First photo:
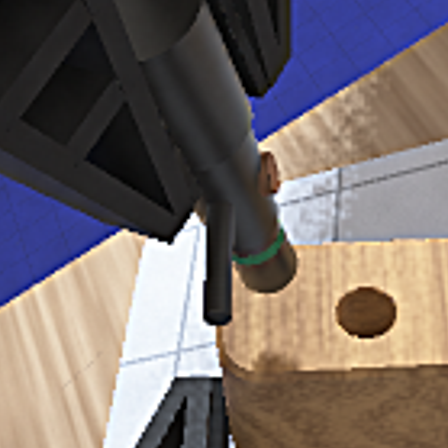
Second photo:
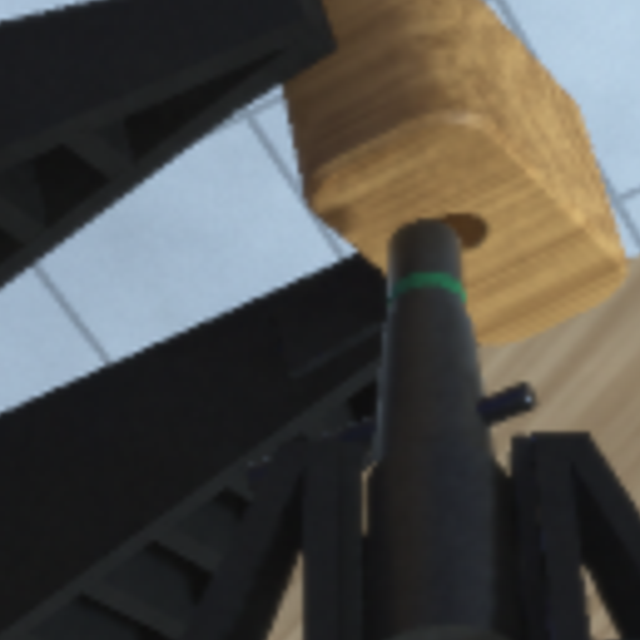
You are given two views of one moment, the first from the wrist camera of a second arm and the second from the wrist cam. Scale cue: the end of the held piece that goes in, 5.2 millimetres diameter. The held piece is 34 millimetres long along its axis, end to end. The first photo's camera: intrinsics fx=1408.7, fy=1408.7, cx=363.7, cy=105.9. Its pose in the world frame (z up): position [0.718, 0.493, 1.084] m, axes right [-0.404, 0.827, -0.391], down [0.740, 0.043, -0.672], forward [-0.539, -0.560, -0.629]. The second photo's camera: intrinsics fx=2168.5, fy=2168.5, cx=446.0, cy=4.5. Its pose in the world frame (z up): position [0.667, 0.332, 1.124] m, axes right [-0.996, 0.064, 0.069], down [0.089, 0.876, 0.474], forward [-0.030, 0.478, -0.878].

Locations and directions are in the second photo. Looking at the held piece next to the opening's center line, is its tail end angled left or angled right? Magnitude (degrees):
8° left

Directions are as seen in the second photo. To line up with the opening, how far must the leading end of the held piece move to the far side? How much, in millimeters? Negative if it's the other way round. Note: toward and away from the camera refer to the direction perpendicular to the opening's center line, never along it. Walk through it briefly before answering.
The second photo: tip at [424, 242], opening at [450, 236]
The first photo: tip at [271, 271], opening at [366, 312]
Let g be the gap along the axis, d the offset away from the second photo's camera, and s the offset to the right in the second photo
s ≈ -1.9 mm
In the second photo it looks -0.1 mm out along the axis: 0.83 g + 0.56 d = -0.1
In the first photo it looks -8.2 mm across the axis (right is positive): 0.94 d + 0.34 s = -8.2
Solving: g = 5.3 mm, d = -8.0 mm
=> +8.0

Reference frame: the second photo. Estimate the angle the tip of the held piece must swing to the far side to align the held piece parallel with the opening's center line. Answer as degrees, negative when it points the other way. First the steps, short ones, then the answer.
If it were straight, the held piece would be seen about 56° from end-on
It's seen about 47° from end-on
Its tail end leans 56 - 47 = 9° to the near side, so its tip points to the far side
=> -9
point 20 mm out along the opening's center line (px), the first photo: [361, 165]
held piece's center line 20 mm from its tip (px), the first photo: [199, 132]
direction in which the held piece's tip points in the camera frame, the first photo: [0.23, 0.62, 0.75]
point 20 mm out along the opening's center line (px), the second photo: [510, 475]
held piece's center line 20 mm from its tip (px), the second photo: [435, 477]
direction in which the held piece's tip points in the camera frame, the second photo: [-0.04, -0.65, 0.76]
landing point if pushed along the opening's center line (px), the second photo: [409, 181]
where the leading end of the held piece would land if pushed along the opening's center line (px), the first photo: [274, 307]

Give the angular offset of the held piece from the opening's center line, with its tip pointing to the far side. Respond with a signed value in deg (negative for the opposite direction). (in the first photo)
+3

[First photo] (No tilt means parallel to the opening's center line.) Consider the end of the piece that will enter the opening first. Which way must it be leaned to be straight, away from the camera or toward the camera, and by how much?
Toward the camera, 3°
